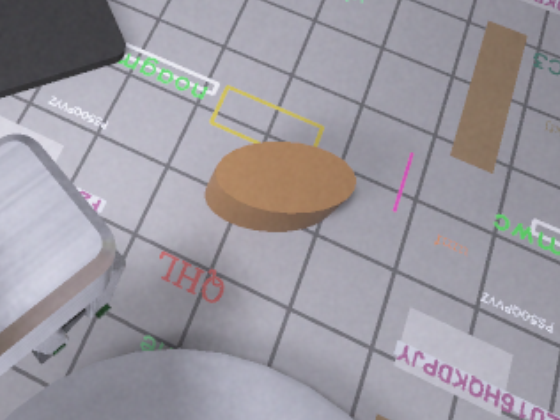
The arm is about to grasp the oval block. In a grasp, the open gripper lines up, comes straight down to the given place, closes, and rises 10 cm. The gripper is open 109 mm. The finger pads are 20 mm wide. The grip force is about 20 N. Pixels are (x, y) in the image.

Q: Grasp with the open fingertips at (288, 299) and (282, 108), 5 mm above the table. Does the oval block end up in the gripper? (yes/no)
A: yes
